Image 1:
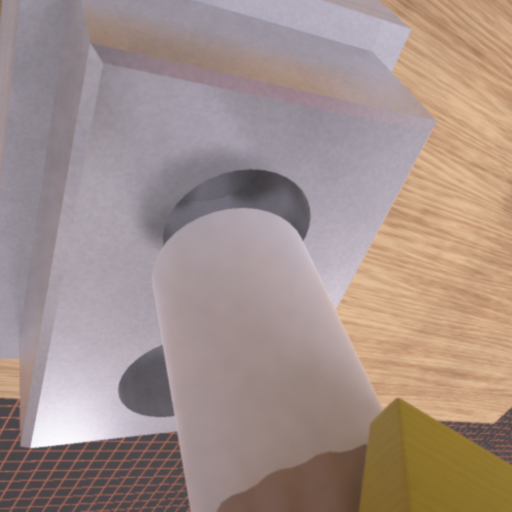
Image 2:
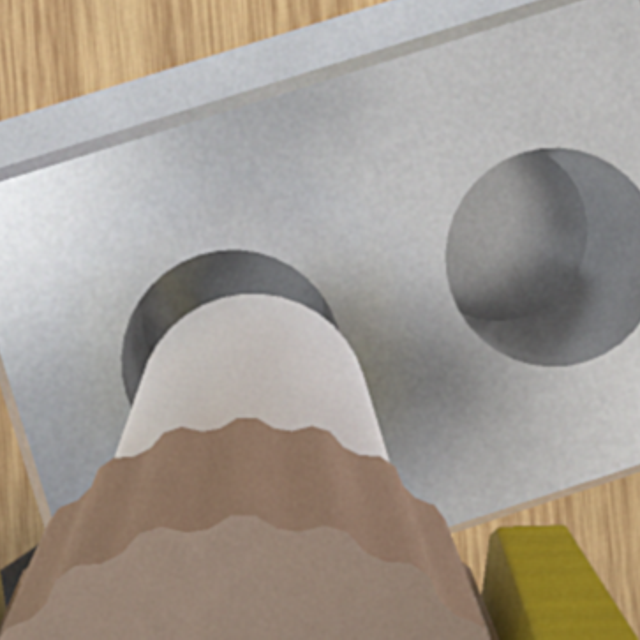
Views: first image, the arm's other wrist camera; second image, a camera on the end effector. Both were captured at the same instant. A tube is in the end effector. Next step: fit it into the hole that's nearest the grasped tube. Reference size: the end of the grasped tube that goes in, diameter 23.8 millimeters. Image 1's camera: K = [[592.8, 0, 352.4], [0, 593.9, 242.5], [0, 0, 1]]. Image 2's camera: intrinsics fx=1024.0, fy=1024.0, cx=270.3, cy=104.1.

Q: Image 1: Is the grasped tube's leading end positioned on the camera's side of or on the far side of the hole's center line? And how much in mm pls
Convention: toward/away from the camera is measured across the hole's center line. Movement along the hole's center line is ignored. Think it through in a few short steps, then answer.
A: Image 1: tip at x=230, y=267, hole at x=240, y=231
Image 2: tip at x=253, y=403, hole at x=232, y=360
Let g be the gap along the axis, d the offset away from image 1's camera, and s the offset to the right in image 1
s ≈ -3.4 mm
In image 1 it looks 4.6 mm out along the axis: 0.68 g + 0.73 d + 0.02 s = 4.6
In image 2 it looks 4.3 mm out along the axis: 0.24 g - 0.75 d - 0.62 s = 4.3
Solving: g = 7.4 mm, d = -0.5 mm
=> camera's side, 0.5 mm

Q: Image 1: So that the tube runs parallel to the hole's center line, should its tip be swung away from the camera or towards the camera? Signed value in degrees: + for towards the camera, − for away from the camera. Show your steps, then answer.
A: Tip at x=230, y=267
30 mm back along its center line: x=281, y=425
If it were straight, that would be at x=290, y=431
The difference has a component of 7.9 px towards the camera
At about 4.01 px/mm, that's 7.9 / 4.01 = 2.0 mm
Its back end leans asin(2.0 / 30) = 4° that way, so its tip points away from the camera
=> 4

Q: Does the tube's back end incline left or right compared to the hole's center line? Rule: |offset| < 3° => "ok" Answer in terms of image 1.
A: ok

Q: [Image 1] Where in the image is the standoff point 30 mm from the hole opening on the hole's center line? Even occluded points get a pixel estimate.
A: x=298, y=374

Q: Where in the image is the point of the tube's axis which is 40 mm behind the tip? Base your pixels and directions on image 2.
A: x=248, y=618

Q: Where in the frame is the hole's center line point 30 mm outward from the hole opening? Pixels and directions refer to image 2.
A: x=230, y=450

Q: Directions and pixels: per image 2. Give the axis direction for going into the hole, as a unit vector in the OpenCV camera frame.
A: [-0.03, 0.00, 1.00]

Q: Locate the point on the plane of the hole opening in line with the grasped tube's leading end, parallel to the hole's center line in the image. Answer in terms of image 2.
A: x=252, y=383

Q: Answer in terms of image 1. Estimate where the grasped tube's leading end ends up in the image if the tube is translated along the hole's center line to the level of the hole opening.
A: x=219, y=236

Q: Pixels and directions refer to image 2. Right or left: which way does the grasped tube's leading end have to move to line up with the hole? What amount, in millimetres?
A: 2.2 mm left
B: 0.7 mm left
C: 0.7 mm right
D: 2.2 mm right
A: A
